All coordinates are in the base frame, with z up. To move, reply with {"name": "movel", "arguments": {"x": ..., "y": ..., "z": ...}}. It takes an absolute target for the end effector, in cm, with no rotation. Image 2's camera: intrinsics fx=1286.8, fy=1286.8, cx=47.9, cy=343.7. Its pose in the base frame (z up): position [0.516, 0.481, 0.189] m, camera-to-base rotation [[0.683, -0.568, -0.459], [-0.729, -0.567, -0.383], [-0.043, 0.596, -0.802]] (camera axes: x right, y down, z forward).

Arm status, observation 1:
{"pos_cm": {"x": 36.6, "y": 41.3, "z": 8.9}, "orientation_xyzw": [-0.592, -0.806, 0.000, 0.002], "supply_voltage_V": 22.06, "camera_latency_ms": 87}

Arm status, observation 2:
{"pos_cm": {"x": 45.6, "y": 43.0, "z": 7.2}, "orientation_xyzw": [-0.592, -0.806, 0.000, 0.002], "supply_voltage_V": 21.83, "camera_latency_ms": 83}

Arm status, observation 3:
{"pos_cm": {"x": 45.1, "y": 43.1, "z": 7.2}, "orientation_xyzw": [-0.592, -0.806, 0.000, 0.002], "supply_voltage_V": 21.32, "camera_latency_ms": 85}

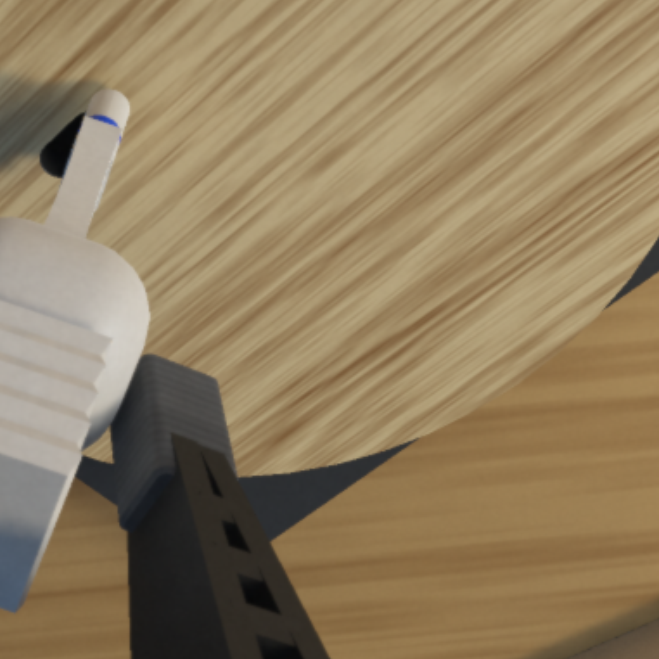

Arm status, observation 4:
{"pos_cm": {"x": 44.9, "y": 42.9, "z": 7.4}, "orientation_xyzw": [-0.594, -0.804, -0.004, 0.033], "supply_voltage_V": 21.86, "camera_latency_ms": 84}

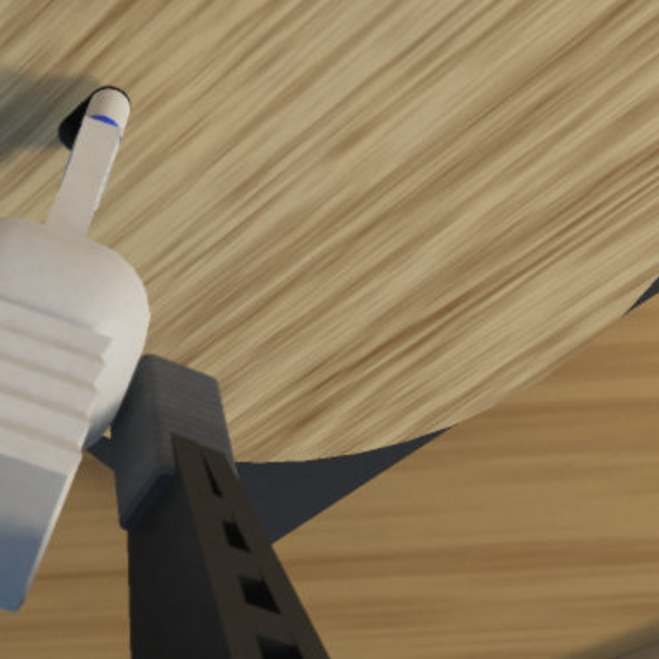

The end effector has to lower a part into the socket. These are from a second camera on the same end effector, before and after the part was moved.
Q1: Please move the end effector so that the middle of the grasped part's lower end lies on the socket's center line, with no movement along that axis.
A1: {"name": "movel", "arguments": {"x": 44.7, "y": 42.9, "z": 7.4}}
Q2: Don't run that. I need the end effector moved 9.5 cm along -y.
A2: {"name": "movel", "arguments": {"x": 44.9, "y": 33.4, "z": 7.4}}
